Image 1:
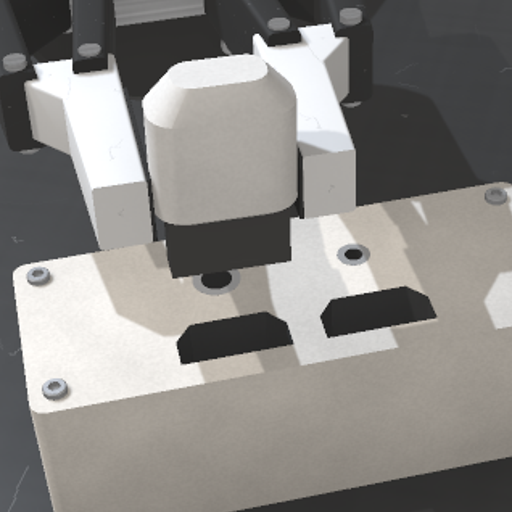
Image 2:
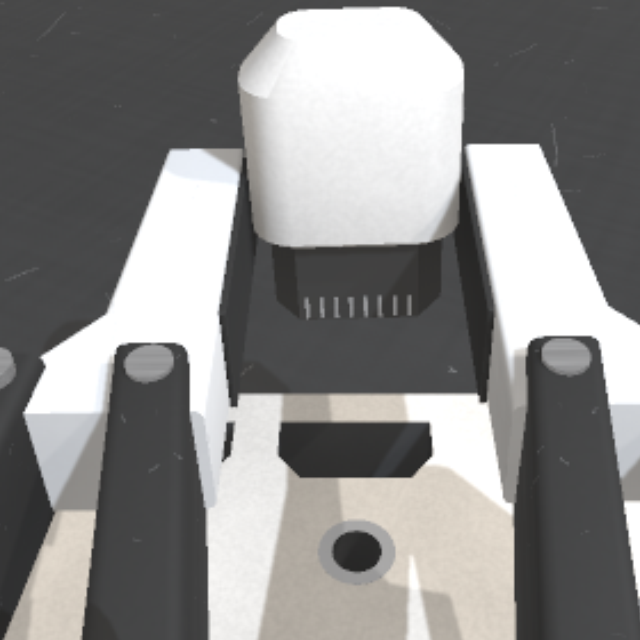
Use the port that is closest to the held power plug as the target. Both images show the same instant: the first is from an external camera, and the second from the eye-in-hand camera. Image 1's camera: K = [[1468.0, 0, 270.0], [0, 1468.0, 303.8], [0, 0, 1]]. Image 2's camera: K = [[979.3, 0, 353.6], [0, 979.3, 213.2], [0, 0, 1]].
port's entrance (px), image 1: (232, 336)
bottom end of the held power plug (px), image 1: (226, 253)
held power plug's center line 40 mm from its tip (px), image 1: (218, 75)
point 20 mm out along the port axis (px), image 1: (226, 263)
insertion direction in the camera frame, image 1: [0.05, 0.74, 0.67]
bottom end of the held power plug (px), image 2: (358, 294)
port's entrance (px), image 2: (355, 449)
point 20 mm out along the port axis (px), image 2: (356, 348)
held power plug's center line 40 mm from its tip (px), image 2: (349, 29)
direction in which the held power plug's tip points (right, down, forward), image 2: [0.03, 0.83, 0.56]
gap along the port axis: 26.2 mm
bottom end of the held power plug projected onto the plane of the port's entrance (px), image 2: (356, 427)
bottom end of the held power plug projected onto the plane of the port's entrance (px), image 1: (235, 350)
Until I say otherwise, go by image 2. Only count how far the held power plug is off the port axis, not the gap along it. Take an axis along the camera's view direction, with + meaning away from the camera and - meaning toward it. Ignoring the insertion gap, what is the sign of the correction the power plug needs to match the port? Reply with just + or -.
-
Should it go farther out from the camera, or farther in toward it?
Farther in toward the camera, 4.4 mm.
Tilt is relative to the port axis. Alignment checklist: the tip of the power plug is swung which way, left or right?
right
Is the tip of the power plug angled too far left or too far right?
Too far right
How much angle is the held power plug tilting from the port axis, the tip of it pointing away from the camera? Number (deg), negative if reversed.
+1.1
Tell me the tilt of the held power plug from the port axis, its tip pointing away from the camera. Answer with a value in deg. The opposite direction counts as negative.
+1.1
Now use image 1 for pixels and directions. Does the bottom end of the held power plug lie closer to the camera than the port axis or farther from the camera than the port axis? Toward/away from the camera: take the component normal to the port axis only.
closer
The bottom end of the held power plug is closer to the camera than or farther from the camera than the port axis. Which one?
closer
